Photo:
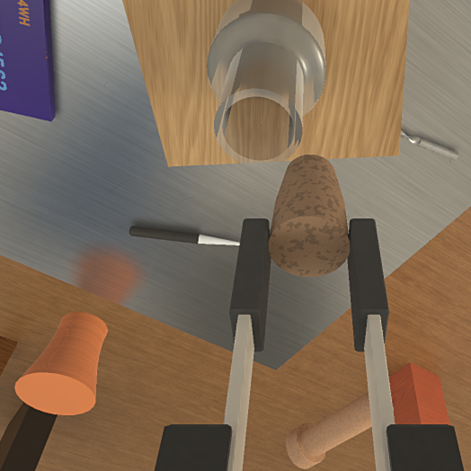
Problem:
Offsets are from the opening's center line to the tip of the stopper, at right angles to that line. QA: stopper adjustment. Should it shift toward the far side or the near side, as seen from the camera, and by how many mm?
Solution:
Near side, 16 mm
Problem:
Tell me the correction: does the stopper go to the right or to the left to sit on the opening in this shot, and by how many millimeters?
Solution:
To the left, 18 millimeters
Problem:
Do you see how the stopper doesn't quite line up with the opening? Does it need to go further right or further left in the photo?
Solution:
It needs to go further left.
